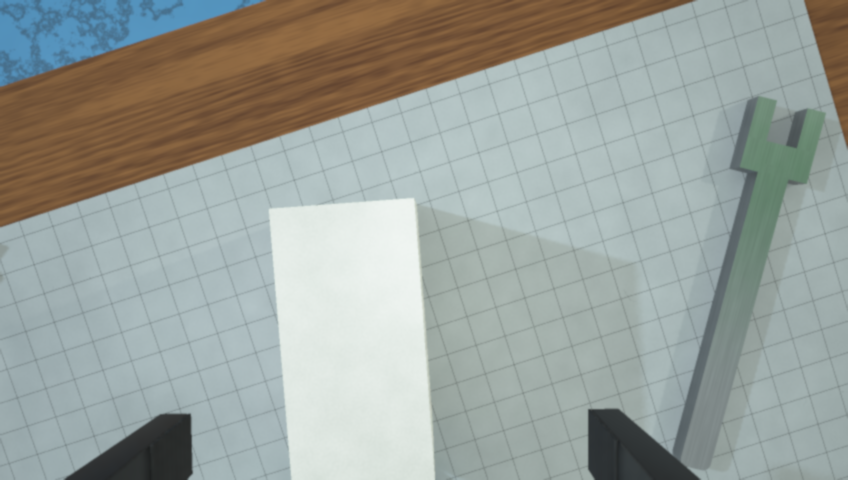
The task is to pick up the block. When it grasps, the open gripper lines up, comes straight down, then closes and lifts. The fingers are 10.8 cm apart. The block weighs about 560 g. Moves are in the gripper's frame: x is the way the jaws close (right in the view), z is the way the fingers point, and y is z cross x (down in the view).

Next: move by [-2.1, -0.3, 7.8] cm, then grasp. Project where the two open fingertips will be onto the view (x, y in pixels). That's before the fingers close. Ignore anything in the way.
[220, 359] and [480, 356]

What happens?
The fingers miss it, and close on air.

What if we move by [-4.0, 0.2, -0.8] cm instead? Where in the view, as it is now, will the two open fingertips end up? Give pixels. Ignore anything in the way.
[22, 467] and [440, 462]

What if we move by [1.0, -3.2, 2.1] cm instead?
[252, 314] and [600, 310]
